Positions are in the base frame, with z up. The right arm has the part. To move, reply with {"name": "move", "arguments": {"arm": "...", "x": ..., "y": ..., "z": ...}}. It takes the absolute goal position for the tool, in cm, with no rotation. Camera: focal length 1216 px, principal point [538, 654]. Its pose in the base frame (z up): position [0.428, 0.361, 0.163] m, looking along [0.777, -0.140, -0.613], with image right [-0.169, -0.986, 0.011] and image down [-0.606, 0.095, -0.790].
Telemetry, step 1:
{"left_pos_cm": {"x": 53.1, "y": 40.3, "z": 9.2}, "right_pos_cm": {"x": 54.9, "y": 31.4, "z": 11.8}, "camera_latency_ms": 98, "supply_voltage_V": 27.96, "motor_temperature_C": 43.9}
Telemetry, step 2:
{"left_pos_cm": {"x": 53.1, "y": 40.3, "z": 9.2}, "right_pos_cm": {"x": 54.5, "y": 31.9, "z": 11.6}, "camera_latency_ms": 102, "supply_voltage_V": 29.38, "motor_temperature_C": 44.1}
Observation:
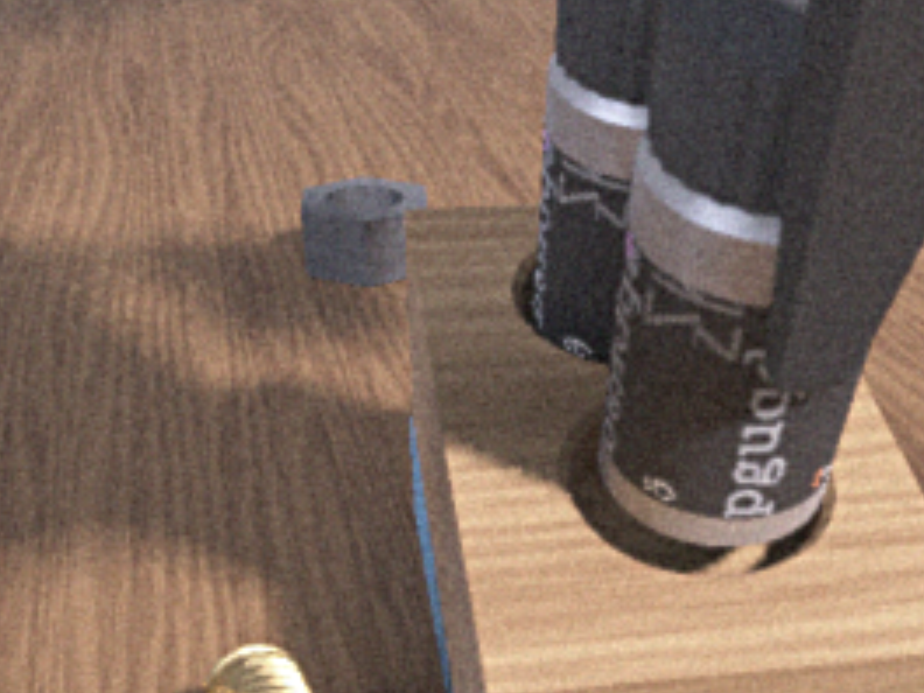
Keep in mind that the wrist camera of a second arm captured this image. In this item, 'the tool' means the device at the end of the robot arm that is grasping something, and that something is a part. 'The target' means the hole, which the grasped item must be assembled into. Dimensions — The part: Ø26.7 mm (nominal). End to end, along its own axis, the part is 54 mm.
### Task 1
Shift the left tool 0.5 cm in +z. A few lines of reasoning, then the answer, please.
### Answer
Now at {"x": 53.1, "y": 40.3, "z": 9.2}
Move by {"x": 0.0, "y": 0.0, "z": 0.5}
x: 53.1 + 0.0 = 53.1
y: 40.3 + 0.0 = 40.3
z: 9.2 + 0.5 = 9.7
=> {"name": "move", "arguments": {"arm": "left", "x": 53.1, "y": 40.3, "z": 9.7}}

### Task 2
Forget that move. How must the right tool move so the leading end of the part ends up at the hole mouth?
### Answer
{"name": "move", "arguments": {"arm": "right", "x": 54.6, "y": 32.0, "z": 11.6}}
